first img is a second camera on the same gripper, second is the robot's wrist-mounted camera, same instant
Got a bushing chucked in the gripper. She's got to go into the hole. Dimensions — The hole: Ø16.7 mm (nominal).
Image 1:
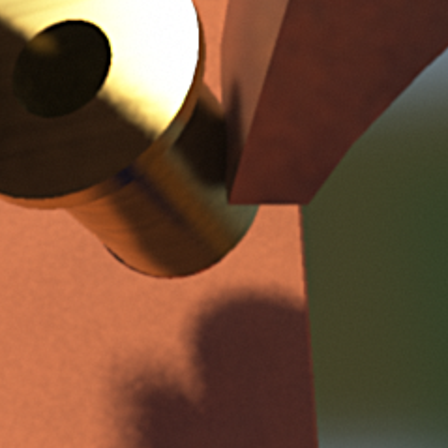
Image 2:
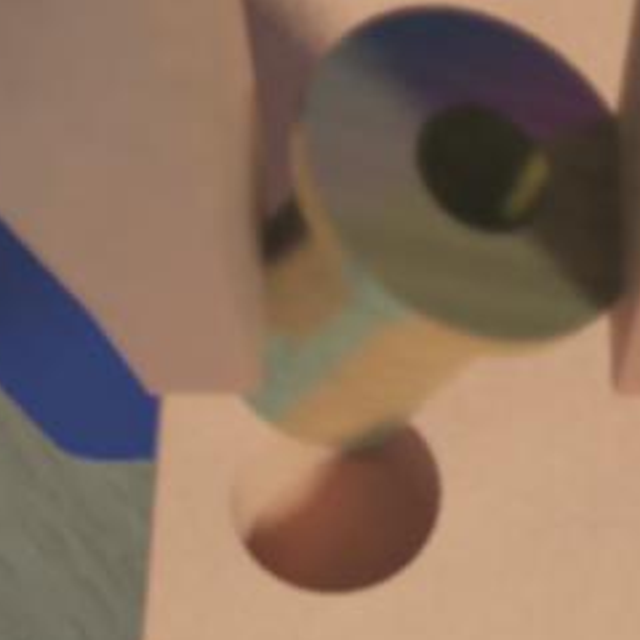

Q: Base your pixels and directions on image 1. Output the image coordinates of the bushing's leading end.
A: (179, 194)

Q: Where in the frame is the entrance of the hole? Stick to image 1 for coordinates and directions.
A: (168, 206)

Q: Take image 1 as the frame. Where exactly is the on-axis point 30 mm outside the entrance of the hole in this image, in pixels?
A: (188, 62)

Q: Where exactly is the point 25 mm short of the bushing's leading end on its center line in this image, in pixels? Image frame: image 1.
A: (63, 69)

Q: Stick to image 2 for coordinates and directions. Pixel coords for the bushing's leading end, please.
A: (325, 340)

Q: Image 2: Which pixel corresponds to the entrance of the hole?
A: (335, 492)

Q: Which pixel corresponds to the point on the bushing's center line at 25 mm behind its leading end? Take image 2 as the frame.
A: (480, 170)

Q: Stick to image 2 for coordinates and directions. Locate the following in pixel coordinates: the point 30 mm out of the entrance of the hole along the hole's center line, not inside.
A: (308, 318)

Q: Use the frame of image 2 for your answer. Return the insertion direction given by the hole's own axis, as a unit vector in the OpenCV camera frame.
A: [0.01, 0.40, 0.91]

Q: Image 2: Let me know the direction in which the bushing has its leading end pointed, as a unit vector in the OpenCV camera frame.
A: [-0.41, 0.36, 0.84]

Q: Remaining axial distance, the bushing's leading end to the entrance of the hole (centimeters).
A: 1.54 cm

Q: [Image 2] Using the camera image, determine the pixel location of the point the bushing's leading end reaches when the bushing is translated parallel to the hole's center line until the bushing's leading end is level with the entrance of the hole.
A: (337, 426)

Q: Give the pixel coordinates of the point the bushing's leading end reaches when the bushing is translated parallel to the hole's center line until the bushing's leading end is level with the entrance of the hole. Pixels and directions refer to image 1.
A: (169, 255)

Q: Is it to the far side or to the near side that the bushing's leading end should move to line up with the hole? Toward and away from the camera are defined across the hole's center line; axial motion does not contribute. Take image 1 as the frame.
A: Far side

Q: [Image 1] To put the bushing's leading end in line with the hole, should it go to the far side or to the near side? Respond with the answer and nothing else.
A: Far side

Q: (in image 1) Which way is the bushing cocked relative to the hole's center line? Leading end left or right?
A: Right
